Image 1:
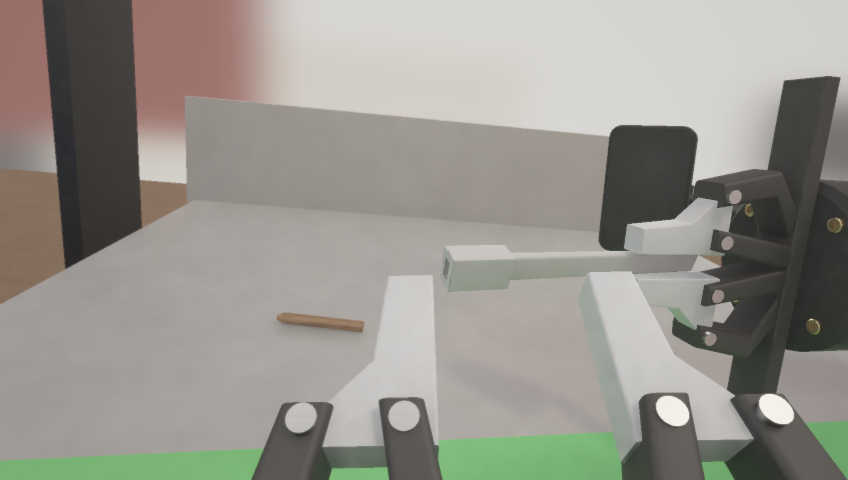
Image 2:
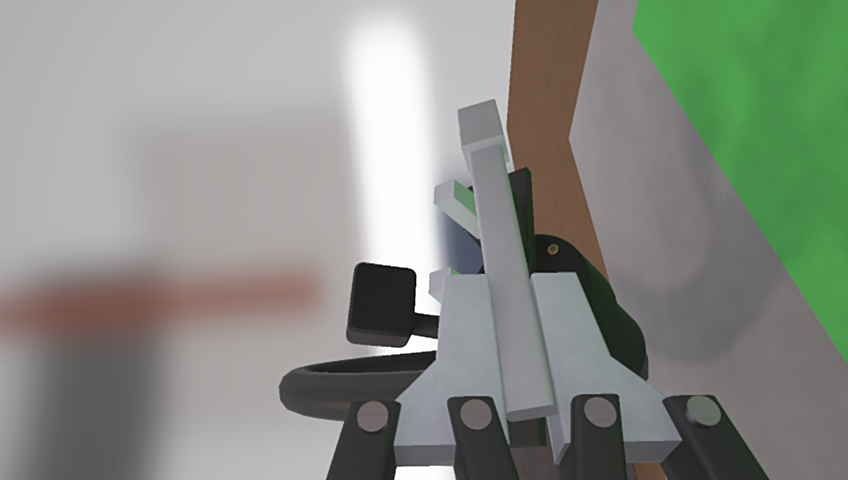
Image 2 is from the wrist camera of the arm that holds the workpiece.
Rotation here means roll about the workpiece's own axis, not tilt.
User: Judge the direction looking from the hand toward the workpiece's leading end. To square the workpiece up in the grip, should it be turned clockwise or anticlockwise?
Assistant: clockwise
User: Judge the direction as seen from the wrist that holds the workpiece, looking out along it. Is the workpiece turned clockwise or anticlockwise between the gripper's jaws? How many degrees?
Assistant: anticlockwise, 17°
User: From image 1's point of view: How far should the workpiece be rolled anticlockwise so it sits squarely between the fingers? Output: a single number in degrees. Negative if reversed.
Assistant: 17
